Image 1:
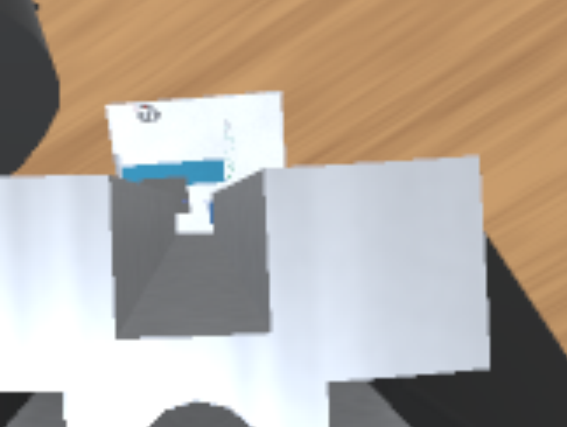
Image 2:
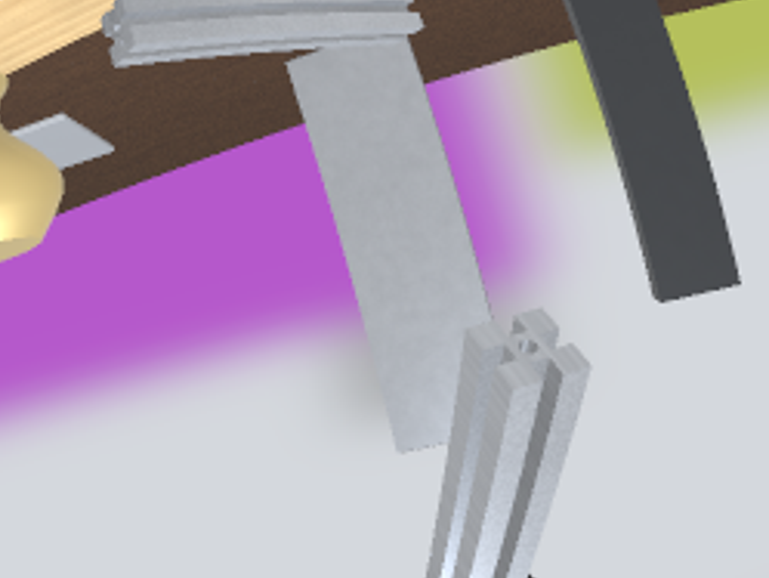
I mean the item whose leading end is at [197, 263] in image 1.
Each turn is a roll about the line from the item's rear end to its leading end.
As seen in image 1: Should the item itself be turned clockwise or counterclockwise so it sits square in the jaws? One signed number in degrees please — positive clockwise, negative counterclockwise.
+4
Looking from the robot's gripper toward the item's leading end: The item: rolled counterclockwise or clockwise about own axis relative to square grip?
counterclockwise
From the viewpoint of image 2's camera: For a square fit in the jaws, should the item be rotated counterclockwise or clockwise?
counterclockwise
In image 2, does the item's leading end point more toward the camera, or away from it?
toward
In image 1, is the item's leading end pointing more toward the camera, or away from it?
away
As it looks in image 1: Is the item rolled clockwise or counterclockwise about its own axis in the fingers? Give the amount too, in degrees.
counterclockwise, 4°
